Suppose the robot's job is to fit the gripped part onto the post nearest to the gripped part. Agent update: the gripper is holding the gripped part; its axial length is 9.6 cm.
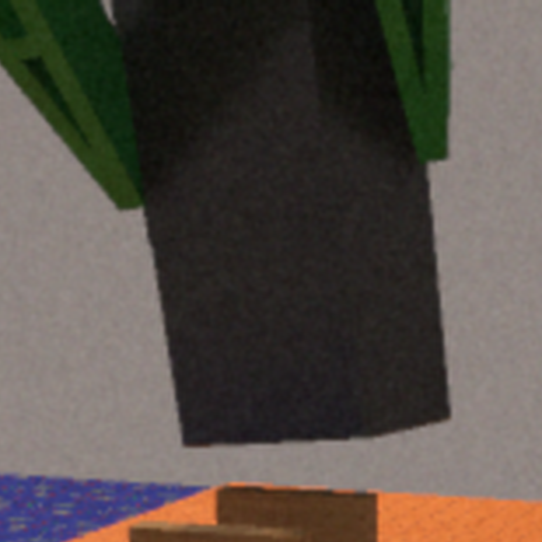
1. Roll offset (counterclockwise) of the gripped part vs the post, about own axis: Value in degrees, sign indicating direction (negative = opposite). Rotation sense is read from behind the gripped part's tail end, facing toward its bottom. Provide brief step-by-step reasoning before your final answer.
Across its bottom, its midline runs from (223, 439) to (415, 428)
Matched to the post, that would run from (195, 446) to (438, 422)
So it's rolled about 22° clockwise
Answer: -22
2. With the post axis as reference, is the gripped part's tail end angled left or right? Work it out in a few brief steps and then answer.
Bottom at (313, 434)
30 mm back along its center line: (277, 148)
If it were straight, that would be at (307, 144)
The difference has a component of 30.4 px left
At about 9.31 px/mm, that's 30.4 / 9.31 = 3.3 mm
Its tail end leans asin(3.3 / 30) = 6° that way, so its bottom points right
Answer: Left
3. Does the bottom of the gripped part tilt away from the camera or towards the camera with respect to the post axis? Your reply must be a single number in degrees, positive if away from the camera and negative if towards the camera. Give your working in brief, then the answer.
If it were straight, the gripped part would be seen about 82° from end-on
It's seen about 86° from end-on
Its tail end leans 86 - 82 = 4° away from the camera, so its bottom points towards the camera
Answer: -4
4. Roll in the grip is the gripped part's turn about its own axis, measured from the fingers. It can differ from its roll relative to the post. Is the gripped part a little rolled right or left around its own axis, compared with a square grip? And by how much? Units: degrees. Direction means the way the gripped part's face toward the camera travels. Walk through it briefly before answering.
Across its bottom, its midline runs from (223, 439) to (415, 428)
Square in the fingers, that would run from (190, 447) to (442, 420)
So it's rolled about 28° left
Answer: 28° left
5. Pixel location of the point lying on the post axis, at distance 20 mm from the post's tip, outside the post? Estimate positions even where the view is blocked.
(290, 309)
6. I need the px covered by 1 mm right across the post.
8.5
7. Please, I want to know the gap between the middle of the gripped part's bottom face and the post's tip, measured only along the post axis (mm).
6.5
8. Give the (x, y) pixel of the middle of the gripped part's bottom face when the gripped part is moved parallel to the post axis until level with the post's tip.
(314, 491)
